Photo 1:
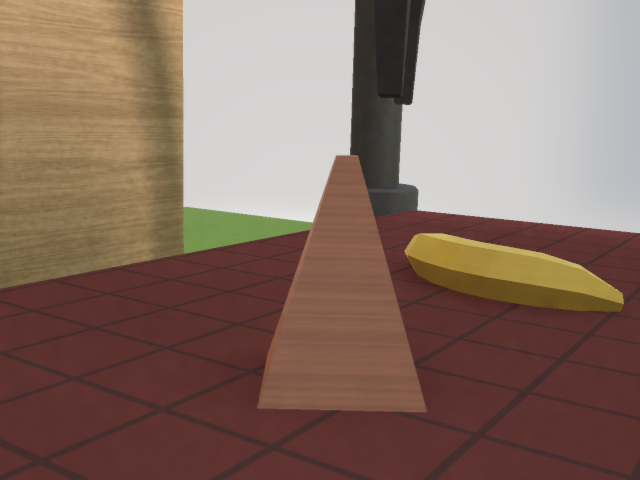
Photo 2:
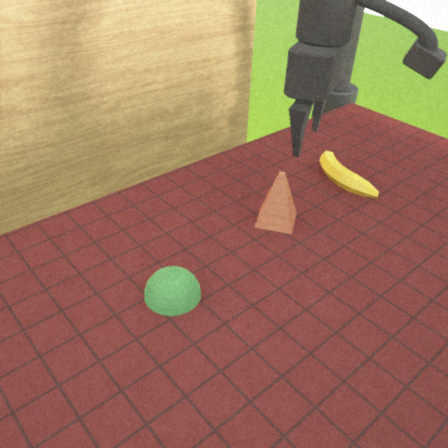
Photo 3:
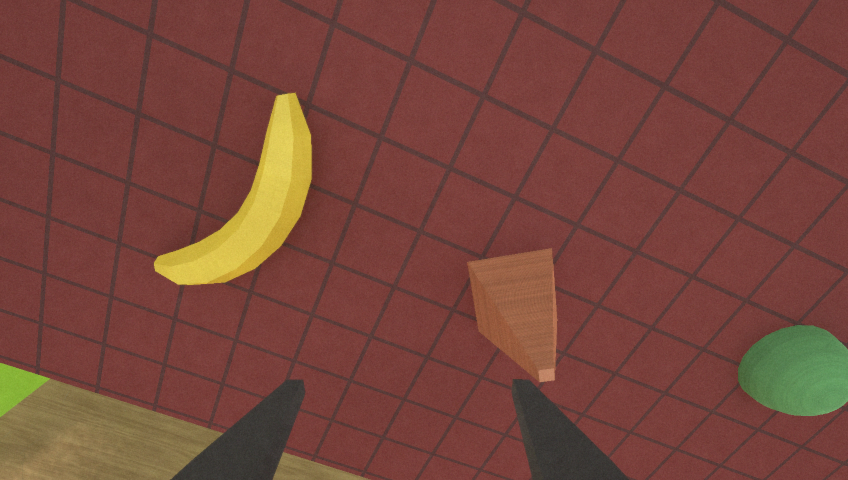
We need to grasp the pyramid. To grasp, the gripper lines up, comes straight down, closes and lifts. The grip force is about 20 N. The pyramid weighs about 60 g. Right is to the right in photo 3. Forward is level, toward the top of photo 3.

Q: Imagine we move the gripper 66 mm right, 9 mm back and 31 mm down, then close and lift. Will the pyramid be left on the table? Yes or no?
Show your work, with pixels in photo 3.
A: Open fingertips: (469, 353) and (641, 352)
Their height above the table: 59 mm
Way in: clear.
The fingers overlap it by 13 mm from their tips.
Width at the pads: 14 mm
Once gripped, the pads press on it about 15° from head-on.
Weight: about 60 g
Center of mass: (520, 310), 2 mm horizontally from the middle of where it's gripped
The pads can hold that.
Answer: No

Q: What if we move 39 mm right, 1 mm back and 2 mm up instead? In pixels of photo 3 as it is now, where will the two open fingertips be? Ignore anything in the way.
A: (406, 392) and (618, 392)

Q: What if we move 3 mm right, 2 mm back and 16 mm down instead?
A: (324, 361) and (512, 360)

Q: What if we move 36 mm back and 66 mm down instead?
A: (346, 351) and (484, 351)

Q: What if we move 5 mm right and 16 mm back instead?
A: (322, 417) and (522, 418)
